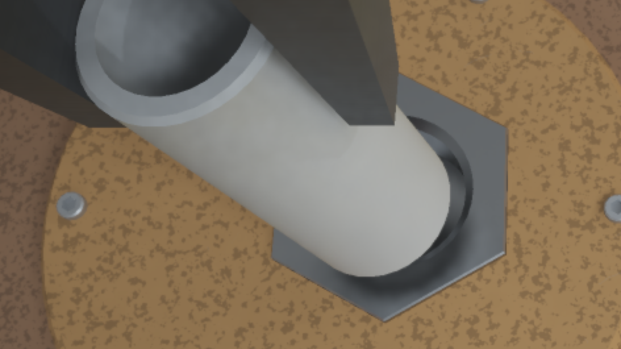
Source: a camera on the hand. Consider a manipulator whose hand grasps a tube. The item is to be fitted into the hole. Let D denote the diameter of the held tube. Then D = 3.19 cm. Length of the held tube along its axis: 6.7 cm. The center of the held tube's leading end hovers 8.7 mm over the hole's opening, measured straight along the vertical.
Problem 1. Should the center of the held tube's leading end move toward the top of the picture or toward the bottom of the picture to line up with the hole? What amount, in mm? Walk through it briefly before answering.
Lower end at (376, 202), hole at (390, 190)
Gap along the axis ≈ 8.7 mm
Pushed straight in, it lands at (387, 218)
Its miss has a component of 27.2 px toward the bottom of the picture
Scale that way ≈ 4.34 px/mm
Offset = 27.2 / 4.34 = 6.3 mm
Answer: 6.3 mm up

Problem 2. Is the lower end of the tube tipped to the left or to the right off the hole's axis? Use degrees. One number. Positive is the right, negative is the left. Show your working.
Lower end at (376, 202)
50 mm back along its center line: (242, 79)
If it were straight, that would be at (288, 79)
The difference has a component of 47.1 px to the left
At about 6.43 px/mm, that's 47.1 / 6.43 = 7.3 mm
Its tail end leans asin(7.3 / 50) = 8° that way, so its lower end points to the right
Answer: 8

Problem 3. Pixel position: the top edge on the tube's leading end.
(381, 132)

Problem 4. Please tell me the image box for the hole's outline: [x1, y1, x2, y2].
[317, 123, 463, 261]
